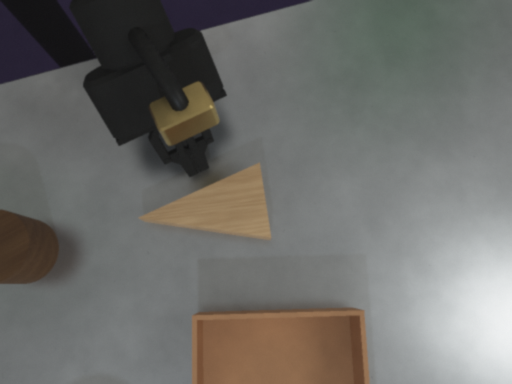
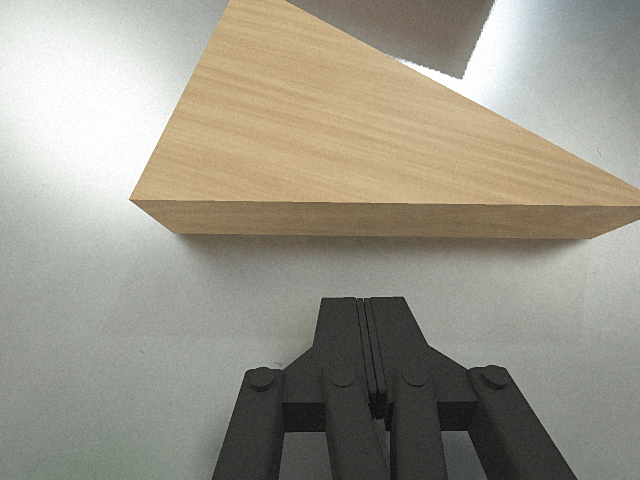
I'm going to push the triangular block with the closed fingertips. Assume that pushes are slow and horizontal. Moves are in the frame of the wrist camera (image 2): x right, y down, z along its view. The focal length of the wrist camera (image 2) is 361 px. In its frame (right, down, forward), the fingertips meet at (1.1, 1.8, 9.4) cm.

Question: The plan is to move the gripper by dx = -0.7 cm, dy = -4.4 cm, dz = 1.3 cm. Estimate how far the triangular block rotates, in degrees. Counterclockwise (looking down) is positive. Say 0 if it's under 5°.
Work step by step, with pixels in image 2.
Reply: The push goes from (362, 310) to (333, 154).
In image 2, it goes mostly up.
The center of mass is at (335, 144). Projected to the push's height, it's at (334, 155).
The push's line passes through the center of mass.
Pushing up, through the center of mass, slides it with almost no turn.
Answer: 0
